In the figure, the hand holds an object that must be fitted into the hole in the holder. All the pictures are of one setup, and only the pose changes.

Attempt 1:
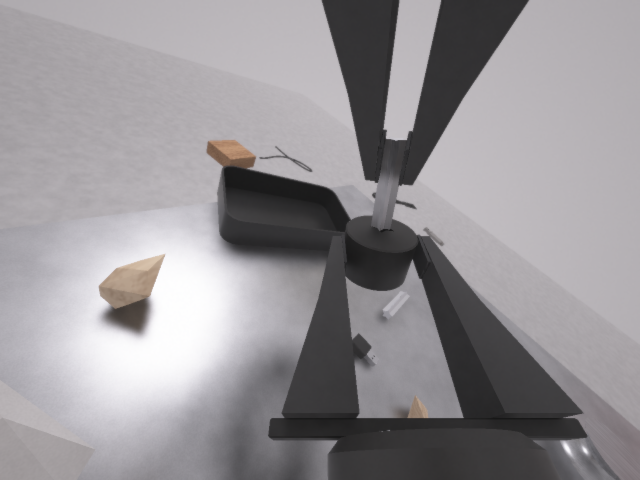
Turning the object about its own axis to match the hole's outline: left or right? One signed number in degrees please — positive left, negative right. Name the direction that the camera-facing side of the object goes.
0.0
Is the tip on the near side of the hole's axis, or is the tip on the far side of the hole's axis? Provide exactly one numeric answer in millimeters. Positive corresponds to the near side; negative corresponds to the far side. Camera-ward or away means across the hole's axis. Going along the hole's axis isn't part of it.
1.7
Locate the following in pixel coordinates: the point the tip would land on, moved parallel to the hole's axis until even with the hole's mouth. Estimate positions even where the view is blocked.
[380, 227]

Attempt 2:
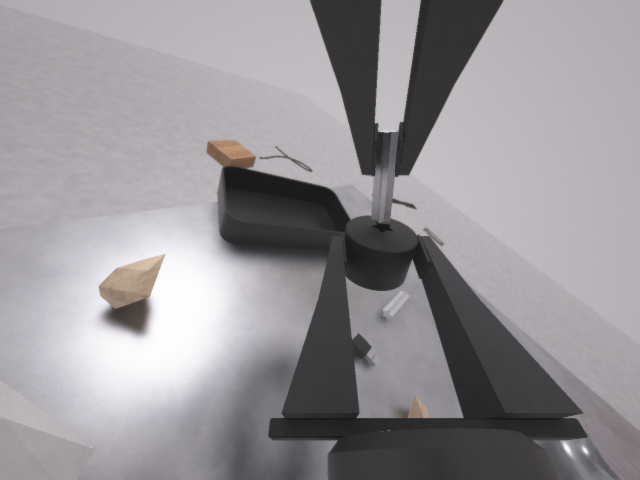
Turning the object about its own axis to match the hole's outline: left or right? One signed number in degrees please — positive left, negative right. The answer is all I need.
-7.9
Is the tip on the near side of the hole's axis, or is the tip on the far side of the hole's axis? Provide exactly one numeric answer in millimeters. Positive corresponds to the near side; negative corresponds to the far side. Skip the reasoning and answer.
-1.9
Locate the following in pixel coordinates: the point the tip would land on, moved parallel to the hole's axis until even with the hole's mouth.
[379, 225]

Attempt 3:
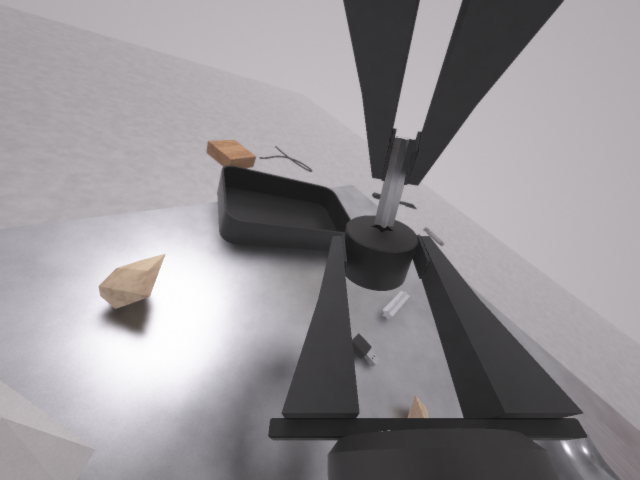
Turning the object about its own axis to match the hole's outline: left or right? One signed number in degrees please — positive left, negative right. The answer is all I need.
9.7
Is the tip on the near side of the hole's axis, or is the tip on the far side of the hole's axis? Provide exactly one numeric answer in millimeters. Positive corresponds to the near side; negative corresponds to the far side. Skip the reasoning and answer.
-1.9
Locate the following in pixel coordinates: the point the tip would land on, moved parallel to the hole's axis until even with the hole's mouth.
[382, 225]
